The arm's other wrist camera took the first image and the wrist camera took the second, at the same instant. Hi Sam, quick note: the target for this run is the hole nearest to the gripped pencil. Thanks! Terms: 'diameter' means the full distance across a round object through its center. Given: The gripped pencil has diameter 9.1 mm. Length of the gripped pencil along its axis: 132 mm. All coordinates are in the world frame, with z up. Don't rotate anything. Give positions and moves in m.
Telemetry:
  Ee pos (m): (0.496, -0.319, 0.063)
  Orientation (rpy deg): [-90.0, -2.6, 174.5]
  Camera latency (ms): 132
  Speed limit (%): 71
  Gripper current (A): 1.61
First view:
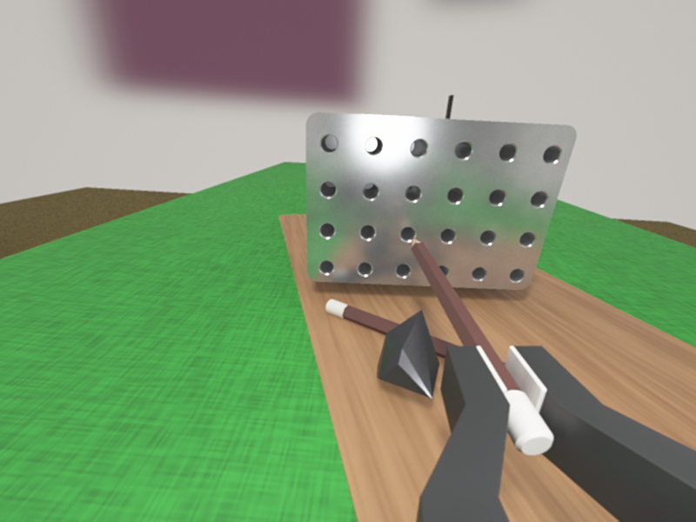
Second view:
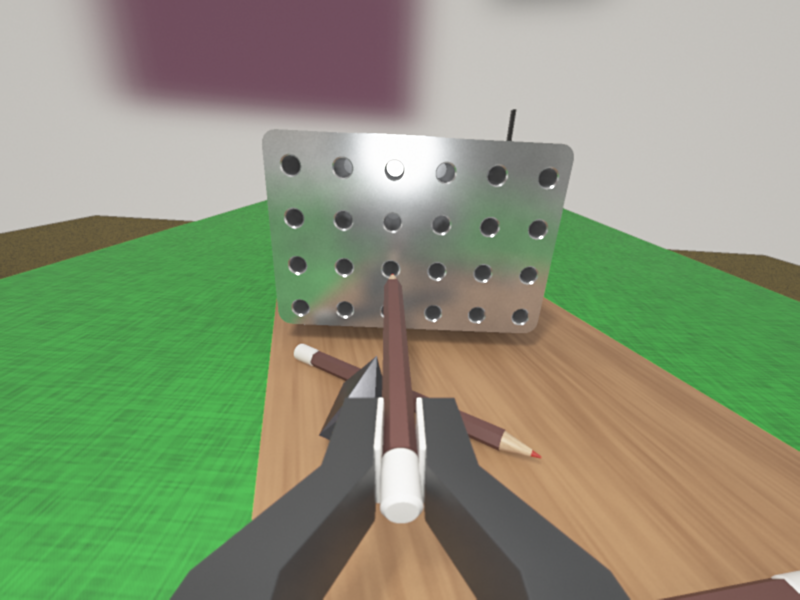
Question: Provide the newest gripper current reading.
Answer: 1.61 A
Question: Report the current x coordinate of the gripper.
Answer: 0.496
